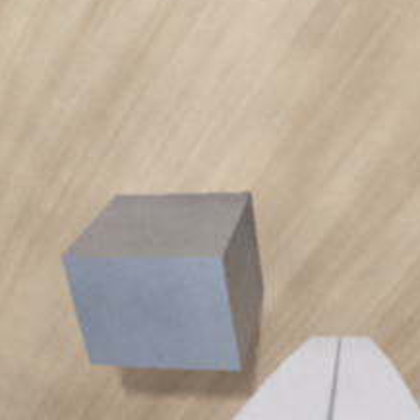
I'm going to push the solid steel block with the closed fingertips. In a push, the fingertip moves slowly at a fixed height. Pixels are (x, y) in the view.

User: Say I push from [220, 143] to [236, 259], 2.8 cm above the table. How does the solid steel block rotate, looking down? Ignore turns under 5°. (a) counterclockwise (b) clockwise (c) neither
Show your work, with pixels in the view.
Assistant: In the view, it goes mostly down.
The center of mass is at [171, 276]. Projected to the push's height, it's at [167, 283].
The push's line passes right of the center of mass.
Pushing down, right of the center of mass, turns it clockwise.
Answer: b
